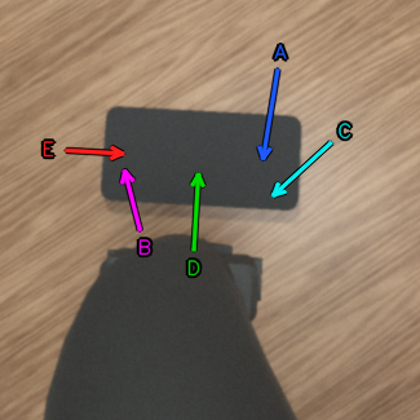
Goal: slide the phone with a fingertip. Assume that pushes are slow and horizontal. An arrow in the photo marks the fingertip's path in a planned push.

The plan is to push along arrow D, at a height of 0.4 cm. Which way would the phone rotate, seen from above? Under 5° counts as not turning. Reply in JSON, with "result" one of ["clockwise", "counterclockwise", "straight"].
{"result": "straight"}
